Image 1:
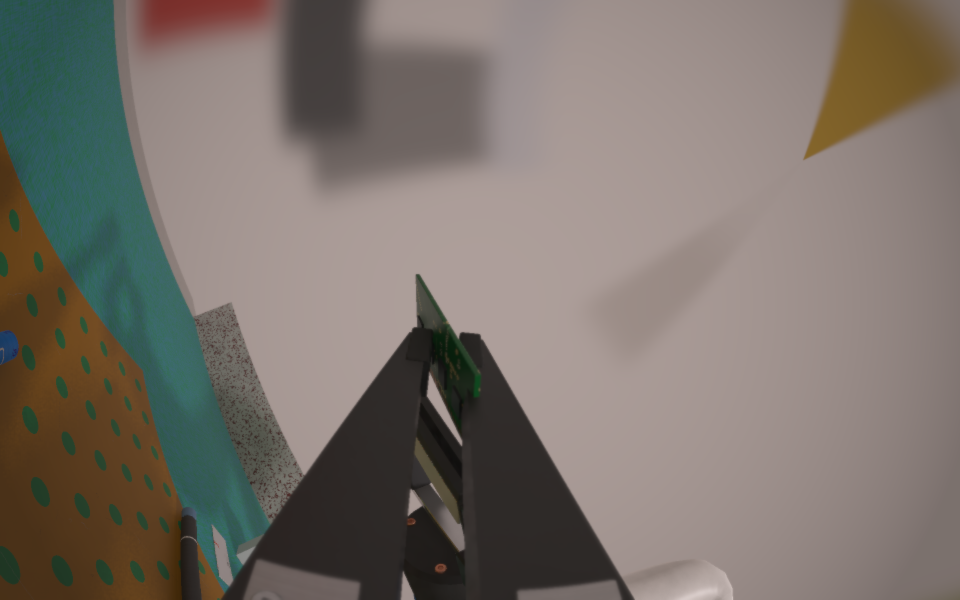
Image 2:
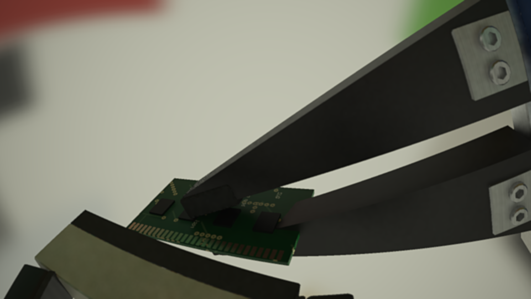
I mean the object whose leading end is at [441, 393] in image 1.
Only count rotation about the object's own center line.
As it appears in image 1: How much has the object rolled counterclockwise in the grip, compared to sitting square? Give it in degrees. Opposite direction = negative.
20.4
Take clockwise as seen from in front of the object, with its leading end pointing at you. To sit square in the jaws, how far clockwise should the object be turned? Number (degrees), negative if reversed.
-20.4
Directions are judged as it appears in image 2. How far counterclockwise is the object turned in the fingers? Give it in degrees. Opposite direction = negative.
-20.4
